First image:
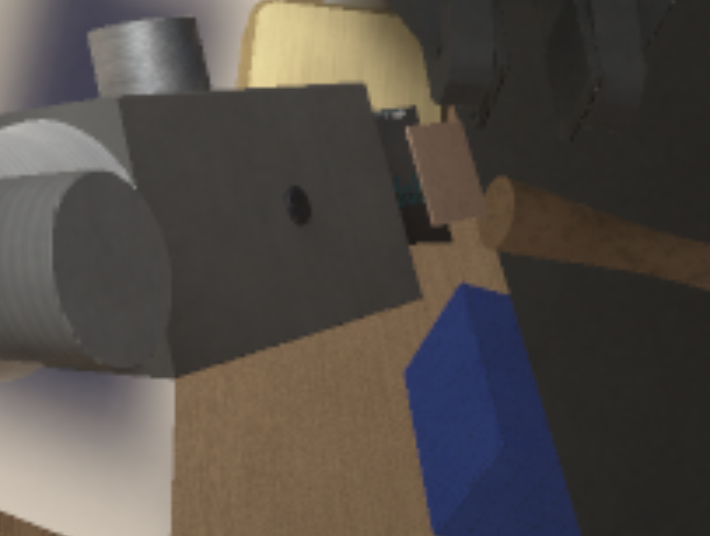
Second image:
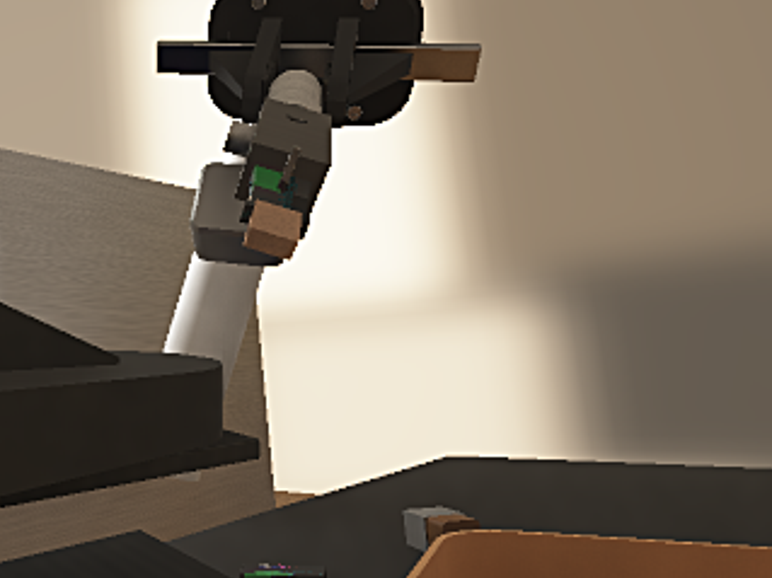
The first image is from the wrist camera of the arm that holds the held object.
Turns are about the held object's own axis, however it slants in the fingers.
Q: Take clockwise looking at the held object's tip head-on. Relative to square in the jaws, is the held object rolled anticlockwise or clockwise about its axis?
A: Clockwise
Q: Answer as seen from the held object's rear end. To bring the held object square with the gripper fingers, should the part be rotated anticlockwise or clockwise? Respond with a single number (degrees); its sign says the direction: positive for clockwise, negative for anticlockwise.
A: 14.8
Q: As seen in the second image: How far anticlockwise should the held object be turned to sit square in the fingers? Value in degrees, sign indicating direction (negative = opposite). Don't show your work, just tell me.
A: 14.8
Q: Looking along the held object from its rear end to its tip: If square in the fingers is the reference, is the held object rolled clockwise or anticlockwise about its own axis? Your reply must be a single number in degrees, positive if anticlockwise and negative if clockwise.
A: 14.8
